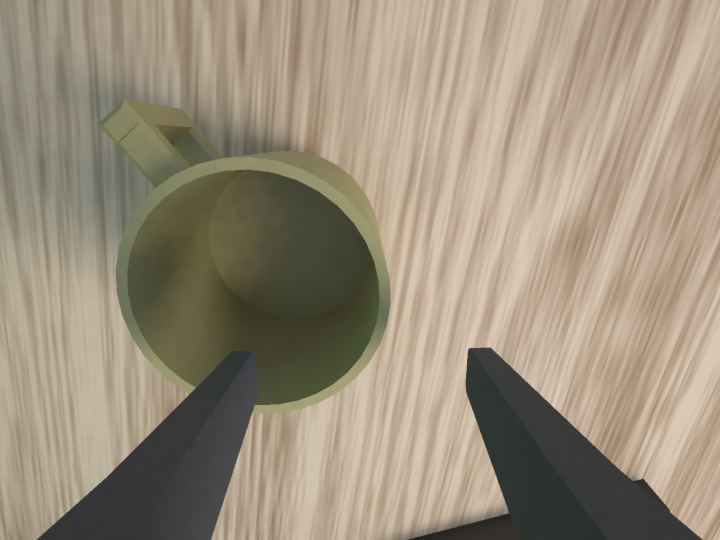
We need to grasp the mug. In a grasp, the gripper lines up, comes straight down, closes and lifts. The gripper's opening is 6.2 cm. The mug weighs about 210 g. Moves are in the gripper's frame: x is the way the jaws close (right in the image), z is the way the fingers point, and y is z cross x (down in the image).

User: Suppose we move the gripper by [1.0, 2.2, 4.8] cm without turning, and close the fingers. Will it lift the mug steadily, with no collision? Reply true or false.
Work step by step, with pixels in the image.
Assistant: Open fingertips: [311, 355] and [457, 352]
Their height above the table: 4.3 cm
Way in: a finger hits the mug at [287, 409].
Answer: false

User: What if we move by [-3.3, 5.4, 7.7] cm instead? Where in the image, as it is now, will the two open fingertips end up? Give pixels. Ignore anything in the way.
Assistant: [238, 383] and [358, 382]

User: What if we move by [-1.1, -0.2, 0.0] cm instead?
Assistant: [217, 365] and [428, 362]
